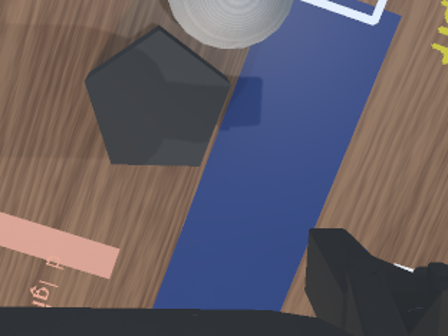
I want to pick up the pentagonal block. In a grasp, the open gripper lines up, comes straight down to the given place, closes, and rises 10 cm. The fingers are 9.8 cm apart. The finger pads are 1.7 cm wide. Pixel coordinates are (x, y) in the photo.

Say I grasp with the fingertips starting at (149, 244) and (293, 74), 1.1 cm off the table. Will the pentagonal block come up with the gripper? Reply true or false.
false
